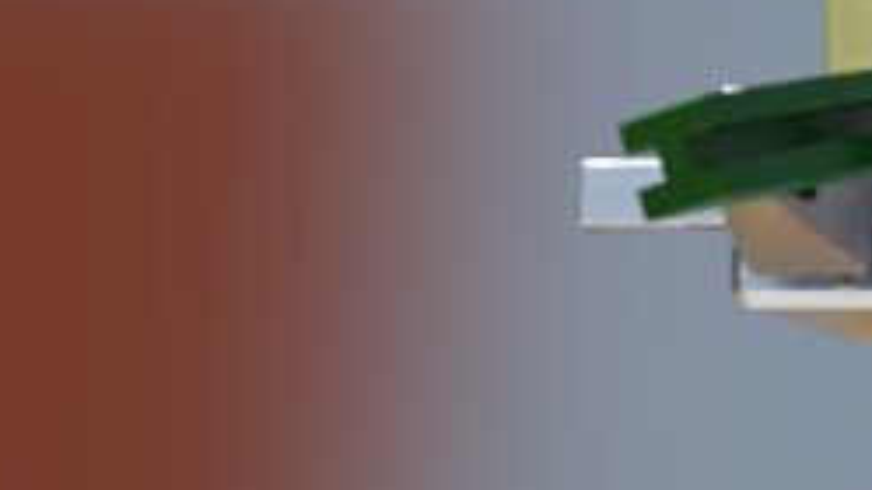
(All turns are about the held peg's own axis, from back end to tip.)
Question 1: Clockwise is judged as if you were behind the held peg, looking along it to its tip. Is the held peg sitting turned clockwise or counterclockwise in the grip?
clockwise

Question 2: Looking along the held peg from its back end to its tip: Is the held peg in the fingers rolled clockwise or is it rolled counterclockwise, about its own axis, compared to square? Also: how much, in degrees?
clockwise, 15°
